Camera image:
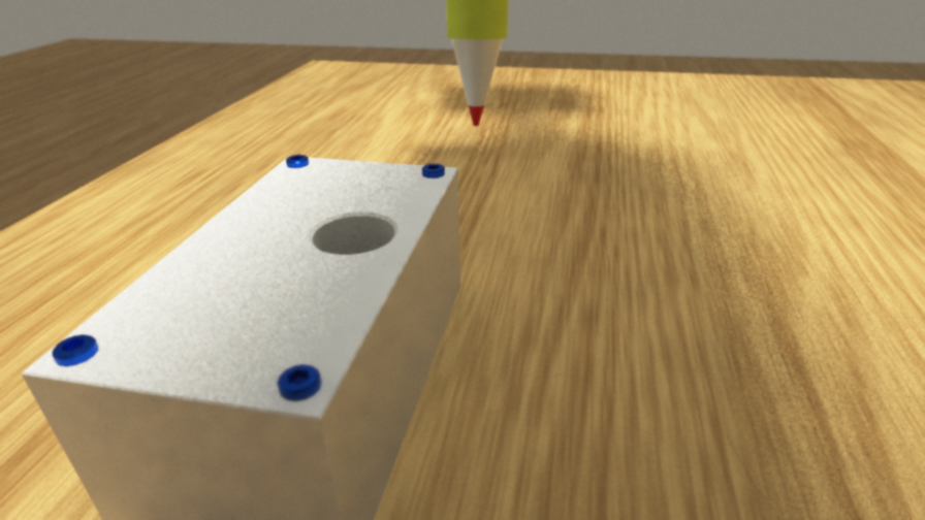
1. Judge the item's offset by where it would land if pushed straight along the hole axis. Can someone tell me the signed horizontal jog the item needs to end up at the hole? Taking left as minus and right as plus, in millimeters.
-28 mm
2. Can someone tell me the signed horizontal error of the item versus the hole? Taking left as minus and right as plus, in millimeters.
+28 mm
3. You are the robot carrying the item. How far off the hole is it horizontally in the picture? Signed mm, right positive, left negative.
+28 mm
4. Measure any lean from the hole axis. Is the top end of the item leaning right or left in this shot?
Right.
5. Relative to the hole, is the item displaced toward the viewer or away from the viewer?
Away from the viewer
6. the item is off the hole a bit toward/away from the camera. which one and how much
away, 7 mm
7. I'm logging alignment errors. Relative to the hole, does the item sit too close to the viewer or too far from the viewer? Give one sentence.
It sits too far from the viewer.
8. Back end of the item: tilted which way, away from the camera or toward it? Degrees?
Away from the camera, 7°
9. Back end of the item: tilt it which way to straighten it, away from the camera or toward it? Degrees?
Toward the camera, 7°
